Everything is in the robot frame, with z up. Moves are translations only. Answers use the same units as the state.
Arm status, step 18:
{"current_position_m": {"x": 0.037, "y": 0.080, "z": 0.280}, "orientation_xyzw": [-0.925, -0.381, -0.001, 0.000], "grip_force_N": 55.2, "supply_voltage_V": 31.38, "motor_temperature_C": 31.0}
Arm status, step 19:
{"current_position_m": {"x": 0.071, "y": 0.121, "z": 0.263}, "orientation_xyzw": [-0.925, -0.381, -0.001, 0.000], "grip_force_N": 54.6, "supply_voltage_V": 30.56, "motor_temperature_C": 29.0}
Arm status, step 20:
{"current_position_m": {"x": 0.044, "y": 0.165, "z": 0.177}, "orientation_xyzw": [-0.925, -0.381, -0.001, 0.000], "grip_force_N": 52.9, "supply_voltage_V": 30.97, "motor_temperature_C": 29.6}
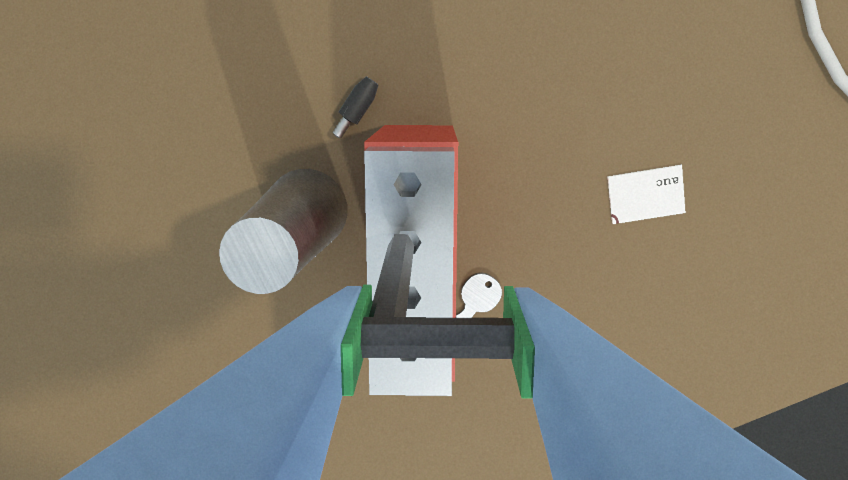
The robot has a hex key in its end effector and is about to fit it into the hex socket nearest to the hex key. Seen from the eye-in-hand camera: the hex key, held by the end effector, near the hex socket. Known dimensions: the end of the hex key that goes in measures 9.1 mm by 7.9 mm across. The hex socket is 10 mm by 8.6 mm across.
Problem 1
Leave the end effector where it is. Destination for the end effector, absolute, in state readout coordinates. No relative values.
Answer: {"x": 0.044, "y": 0.165, "z": 0.177}
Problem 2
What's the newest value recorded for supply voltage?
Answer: 30.97 V
